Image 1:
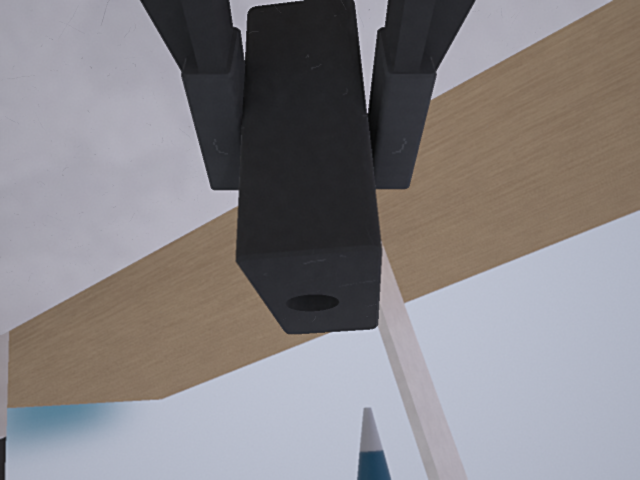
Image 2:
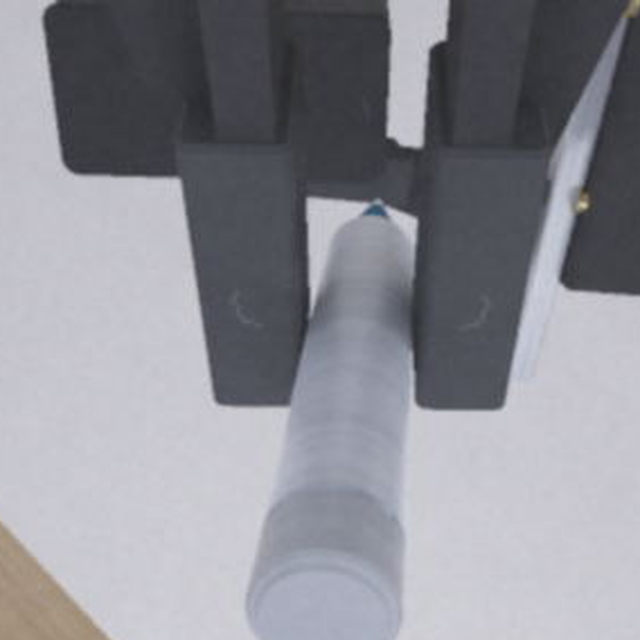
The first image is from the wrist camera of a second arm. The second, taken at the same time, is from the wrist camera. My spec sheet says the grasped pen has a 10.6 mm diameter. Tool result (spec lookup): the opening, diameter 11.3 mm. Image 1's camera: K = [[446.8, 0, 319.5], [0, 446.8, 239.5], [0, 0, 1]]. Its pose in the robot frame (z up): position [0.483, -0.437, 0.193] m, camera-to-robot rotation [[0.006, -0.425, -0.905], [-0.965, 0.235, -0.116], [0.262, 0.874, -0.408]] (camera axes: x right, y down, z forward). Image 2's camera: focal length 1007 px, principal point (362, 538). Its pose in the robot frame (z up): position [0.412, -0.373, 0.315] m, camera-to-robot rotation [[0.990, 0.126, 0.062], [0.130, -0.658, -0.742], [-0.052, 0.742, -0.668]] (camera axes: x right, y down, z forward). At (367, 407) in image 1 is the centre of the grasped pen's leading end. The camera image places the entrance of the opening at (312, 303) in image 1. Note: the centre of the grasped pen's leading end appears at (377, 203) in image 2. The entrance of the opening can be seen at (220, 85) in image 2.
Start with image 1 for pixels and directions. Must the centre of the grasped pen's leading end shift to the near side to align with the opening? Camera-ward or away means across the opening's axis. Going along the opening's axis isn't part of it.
no

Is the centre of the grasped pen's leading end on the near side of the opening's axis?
yes

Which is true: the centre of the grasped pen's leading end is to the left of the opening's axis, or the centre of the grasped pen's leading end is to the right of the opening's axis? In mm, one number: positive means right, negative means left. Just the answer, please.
8

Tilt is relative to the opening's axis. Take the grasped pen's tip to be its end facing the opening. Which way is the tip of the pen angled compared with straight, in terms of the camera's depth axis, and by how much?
Toward the camera, 3°

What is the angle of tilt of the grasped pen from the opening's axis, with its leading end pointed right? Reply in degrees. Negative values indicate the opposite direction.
-1

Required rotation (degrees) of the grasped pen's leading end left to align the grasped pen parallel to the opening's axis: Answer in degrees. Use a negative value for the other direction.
-1
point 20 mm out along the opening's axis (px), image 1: (315, 404)
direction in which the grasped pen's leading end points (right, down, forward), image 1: [-0.06, -0.92, 0.40]
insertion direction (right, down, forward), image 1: [-0.04, -0.90, 0.44]
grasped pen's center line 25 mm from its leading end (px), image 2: (368, 270)
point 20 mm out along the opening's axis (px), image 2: (202, 116)
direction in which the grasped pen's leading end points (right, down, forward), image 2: [0.05, -0.59, 0.81]
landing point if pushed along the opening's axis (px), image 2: (376, 157)
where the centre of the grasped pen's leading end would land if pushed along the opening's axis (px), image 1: (354, 254)

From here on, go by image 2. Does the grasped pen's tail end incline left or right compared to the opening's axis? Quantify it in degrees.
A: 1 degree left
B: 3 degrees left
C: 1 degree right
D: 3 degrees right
B

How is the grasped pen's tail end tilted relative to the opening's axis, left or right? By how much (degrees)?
left, 3 degrees
